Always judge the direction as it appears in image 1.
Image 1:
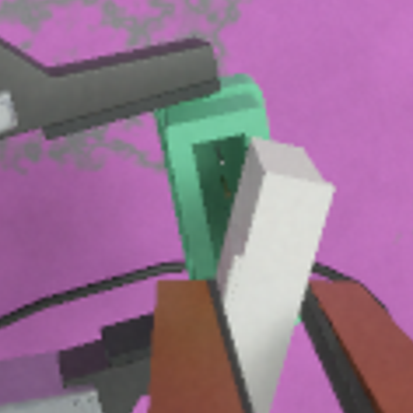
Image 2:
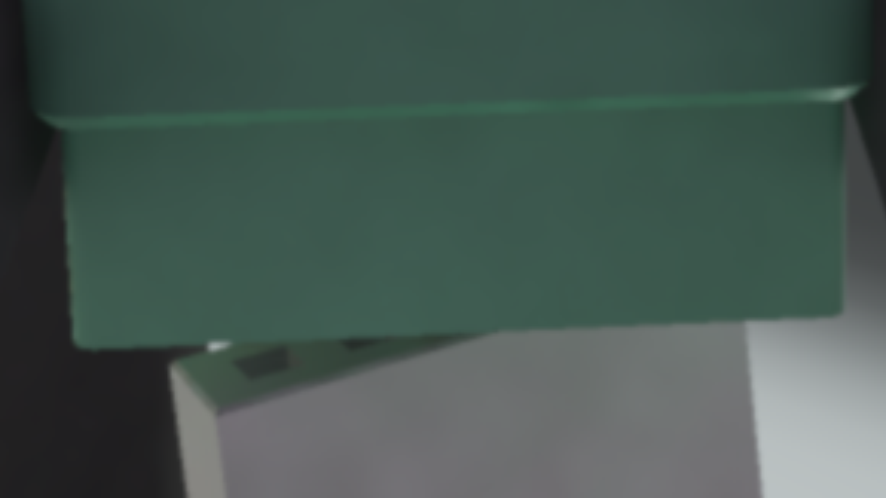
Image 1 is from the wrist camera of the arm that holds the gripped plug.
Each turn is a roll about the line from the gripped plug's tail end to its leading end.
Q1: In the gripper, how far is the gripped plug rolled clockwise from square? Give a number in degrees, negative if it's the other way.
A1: +11

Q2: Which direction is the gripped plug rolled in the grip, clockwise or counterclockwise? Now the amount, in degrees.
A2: 11° clockwise
